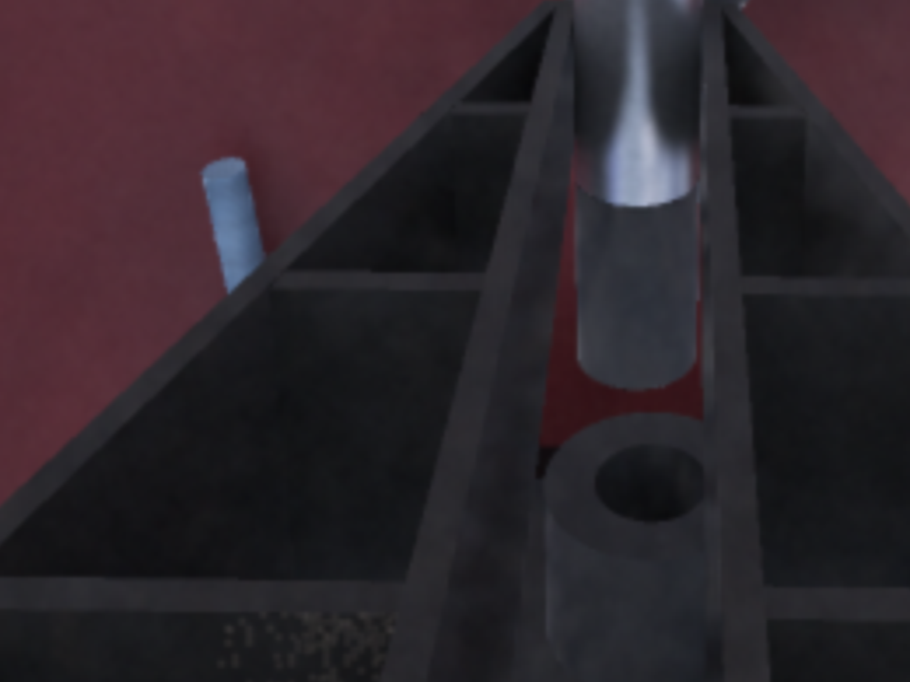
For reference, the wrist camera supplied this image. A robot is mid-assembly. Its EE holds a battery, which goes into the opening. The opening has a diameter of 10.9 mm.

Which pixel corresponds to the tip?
(636, 355)
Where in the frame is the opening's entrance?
(651, 481)
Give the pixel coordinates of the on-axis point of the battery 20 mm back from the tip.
(637, 154)
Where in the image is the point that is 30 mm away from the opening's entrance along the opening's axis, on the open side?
(653, 208)
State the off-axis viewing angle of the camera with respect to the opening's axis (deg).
50 degrees
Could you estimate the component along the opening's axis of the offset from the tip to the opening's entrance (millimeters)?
19.0 mm
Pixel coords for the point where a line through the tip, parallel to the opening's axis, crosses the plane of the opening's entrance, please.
(636, 530)
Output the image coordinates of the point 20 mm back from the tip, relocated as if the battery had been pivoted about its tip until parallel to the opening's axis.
(637, 154)
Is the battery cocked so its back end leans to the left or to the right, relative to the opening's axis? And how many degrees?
0 degrees
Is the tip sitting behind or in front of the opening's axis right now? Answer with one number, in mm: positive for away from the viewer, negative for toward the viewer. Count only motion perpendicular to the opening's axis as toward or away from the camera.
-6.5
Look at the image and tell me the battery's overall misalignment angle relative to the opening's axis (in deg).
0 degrees
